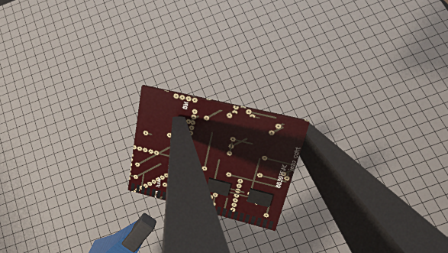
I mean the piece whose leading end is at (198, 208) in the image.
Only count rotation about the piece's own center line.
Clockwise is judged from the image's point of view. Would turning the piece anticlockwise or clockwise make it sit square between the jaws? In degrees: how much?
anticlockwise, 17.3°

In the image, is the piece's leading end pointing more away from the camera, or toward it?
away
